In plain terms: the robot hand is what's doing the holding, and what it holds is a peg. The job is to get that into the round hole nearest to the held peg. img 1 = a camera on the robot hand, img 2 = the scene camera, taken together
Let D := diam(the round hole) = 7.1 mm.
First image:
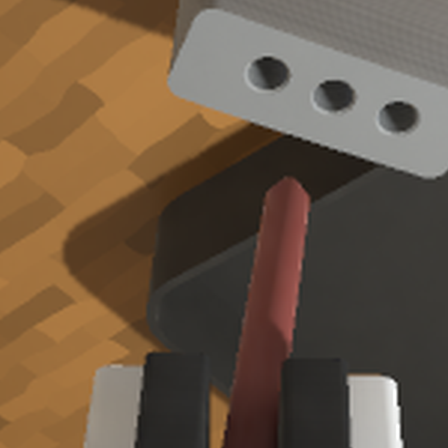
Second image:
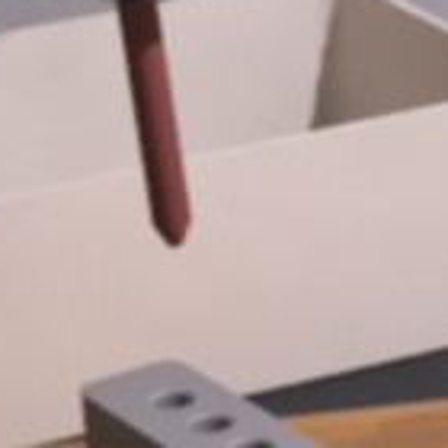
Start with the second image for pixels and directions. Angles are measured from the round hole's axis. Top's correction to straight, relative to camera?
4° toward the camera.
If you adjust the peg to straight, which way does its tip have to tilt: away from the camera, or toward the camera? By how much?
Away from the camera, 4 degrees
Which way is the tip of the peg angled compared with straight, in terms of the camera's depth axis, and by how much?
Toward the camera, 4°
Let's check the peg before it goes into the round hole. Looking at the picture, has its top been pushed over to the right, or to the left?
Left
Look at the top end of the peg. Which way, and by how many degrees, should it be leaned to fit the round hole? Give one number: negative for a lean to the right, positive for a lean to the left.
-4°
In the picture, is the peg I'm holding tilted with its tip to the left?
No
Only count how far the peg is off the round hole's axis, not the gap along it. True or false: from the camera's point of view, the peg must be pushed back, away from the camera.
True
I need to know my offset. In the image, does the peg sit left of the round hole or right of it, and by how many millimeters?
Right of it, 2.9 mm
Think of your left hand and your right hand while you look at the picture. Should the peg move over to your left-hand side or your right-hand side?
It should move over to the left-hand side.
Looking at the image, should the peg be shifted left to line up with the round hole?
Yes
